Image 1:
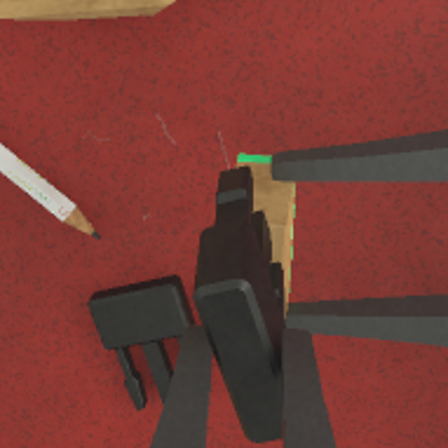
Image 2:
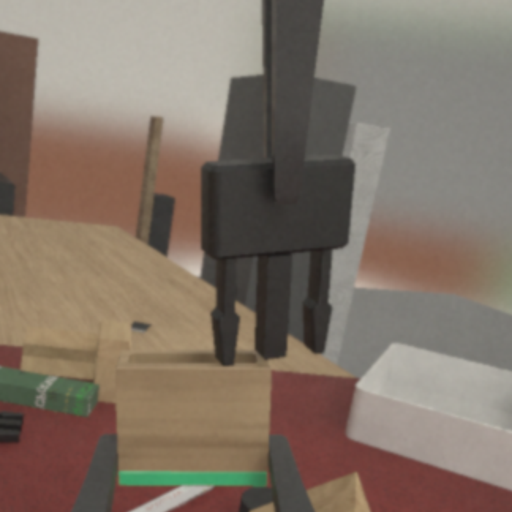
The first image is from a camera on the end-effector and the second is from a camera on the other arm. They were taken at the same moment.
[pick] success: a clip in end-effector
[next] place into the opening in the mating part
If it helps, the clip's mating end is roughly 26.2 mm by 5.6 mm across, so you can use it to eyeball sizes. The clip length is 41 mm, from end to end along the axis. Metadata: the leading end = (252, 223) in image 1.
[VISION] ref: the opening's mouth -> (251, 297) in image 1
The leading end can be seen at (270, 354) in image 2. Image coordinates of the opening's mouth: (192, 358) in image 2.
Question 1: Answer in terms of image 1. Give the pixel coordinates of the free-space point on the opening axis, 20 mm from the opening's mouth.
(238, 363)
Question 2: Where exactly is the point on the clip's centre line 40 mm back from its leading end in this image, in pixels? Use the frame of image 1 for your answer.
(248, 365)
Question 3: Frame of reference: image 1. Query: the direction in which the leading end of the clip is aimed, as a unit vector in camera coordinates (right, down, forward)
[0.07, -0.50, 0.86]
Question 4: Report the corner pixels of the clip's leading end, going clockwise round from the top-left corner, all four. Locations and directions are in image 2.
(214, 356), (313, 343), (325, 353), (223, 367)
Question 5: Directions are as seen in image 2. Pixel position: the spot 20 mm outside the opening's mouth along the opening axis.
(193, 267)
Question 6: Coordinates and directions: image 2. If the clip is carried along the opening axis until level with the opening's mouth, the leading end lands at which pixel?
(270, 358)
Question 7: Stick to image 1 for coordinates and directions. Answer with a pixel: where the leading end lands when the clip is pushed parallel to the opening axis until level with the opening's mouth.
(252, 221)
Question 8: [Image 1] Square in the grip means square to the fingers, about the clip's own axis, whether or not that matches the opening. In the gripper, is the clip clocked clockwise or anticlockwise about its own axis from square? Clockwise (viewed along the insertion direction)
anticlockwise
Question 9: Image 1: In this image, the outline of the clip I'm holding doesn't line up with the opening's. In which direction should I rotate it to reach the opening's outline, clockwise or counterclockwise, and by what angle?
Clockwise, 17.5°.
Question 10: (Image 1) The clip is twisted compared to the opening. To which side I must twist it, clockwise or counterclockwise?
Clockwise
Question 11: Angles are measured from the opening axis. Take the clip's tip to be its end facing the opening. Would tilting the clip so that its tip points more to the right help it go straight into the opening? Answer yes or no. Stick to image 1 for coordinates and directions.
yes
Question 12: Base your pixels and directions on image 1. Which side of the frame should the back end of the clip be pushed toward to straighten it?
Left
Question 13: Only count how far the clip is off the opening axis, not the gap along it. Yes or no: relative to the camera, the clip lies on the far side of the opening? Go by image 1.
No
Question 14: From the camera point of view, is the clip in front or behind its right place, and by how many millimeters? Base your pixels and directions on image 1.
In front, 16.5 mm
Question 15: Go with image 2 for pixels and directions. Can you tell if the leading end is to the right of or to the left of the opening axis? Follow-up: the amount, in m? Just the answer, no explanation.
right, 0.0167 m
